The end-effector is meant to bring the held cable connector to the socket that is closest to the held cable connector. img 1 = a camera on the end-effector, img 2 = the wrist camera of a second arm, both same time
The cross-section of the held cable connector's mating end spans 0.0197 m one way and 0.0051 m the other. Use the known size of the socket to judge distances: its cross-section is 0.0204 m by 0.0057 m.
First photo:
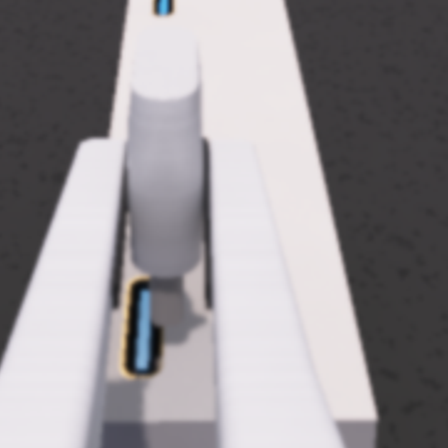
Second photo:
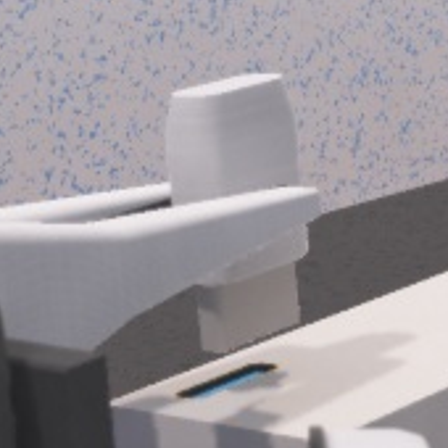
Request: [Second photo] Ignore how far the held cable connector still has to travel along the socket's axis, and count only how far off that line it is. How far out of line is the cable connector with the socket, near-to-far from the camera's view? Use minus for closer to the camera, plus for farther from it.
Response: -0.9 mm

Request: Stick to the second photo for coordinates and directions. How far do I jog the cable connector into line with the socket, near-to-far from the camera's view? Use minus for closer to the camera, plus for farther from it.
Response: +0.9 mm

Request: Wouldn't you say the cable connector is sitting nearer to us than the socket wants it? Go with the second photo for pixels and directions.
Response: Yes

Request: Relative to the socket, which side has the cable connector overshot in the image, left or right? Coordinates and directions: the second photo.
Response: Right
